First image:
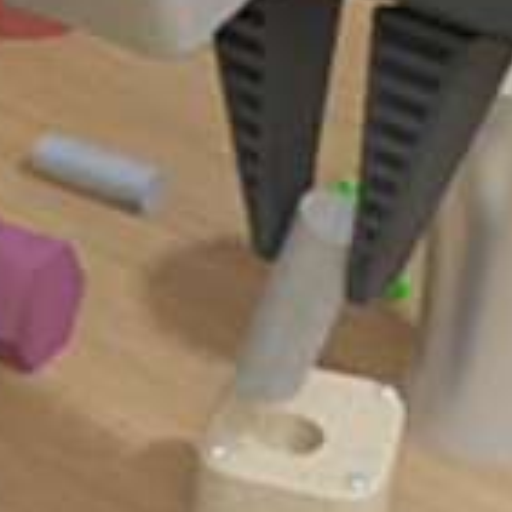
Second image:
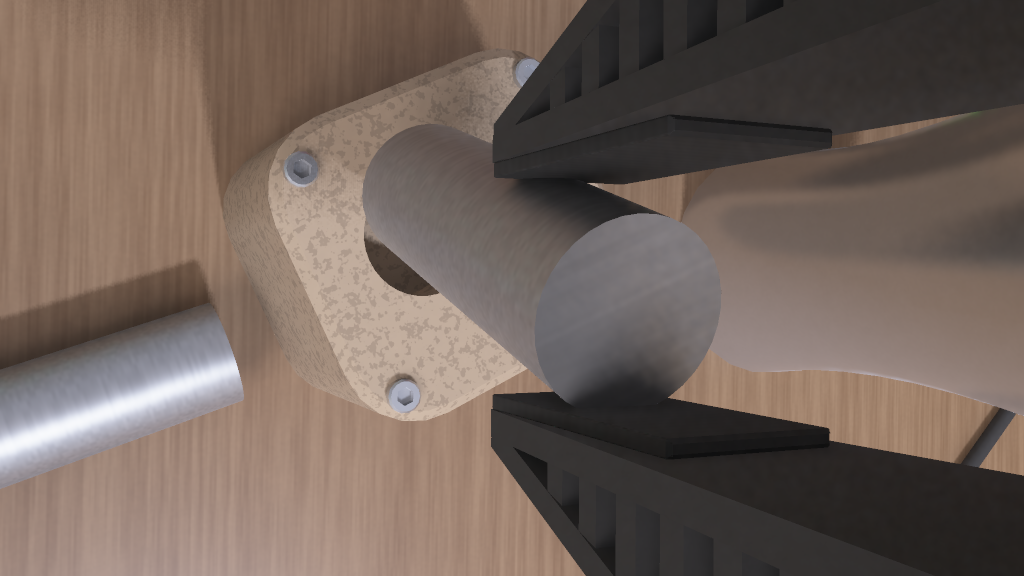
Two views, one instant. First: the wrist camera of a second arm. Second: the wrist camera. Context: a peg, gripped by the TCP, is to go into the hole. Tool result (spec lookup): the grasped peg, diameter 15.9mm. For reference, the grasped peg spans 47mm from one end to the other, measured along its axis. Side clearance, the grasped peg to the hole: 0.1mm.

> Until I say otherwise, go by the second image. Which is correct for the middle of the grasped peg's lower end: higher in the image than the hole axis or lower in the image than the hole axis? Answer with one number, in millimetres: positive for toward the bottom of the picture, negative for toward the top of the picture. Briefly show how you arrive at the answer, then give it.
Tip at [429, 192], hole at [422, 235]
Gap along the axis ≈ 17.2 mm
Pushed straight in, it lands at [385, 203]
Its miss has a component of 38.1 px toward the top of the picture
Scale that way ≈ 7.58 px/mm
Offset = 38.1 / 7.58 = 5.0 mm
Answer: -5.0

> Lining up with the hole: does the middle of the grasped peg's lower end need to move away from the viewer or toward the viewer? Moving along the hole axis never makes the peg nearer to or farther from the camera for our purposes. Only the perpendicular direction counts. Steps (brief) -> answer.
The second image: tip at [429, 192], hole at [422, 235]
The first image: tip at [268, 374], hole at [289, 434]
Let g be the gap along the axis, d the offset away from the second image's camera, and s the offset downward in the second image
s ≈ -5.0 mm
In the second image it looks 1.4 mm out along the axis: 0.33 g + 0.94 d + 0.05 s = 1.4
In the first image it looks 12.4 mm out along the axis: 0.79 g + 0.56 d - 0.24 s = 12.4
Solving: g = 17.2 mm, d = -4.3 mm
Answer: away

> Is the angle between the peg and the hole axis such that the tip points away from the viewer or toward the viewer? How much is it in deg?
away, 3 degrees

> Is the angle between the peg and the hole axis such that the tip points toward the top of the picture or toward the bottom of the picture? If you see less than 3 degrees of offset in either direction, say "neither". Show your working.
Tip at [429, 192]
30 mm back along its center line: [536, 259]
If it were straight, that would be at [543, 164]
The difference has a component of 91.7 px toward the bottom of the picture
At about 11.26 px/mm, that's 91.7 / 11.26 = 8.1 mm
Its rear end leans asin(8.1 / 30) = 16° that way, so its tip points toward the top of the picture
Answer: up
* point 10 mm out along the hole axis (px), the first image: [294, 399]
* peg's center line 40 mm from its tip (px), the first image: [327, 242]
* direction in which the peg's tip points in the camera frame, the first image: [-0.28, 0.67, 0.68]
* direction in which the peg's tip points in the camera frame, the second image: [-0.39, -0.28, 0.88]
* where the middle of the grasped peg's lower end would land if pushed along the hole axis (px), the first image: [261, 436]
